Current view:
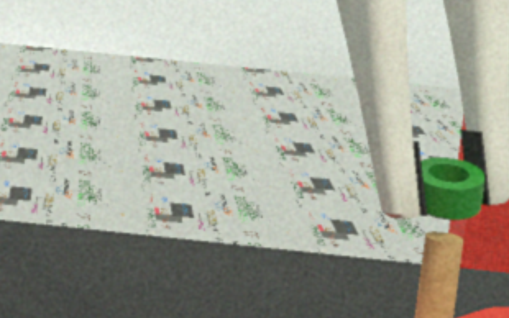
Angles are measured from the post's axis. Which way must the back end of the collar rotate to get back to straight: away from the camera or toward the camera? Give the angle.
Away from the camera, 13°
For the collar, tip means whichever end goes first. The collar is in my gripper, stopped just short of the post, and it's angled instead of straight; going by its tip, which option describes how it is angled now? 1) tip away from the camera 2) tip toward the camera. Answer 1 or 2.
1
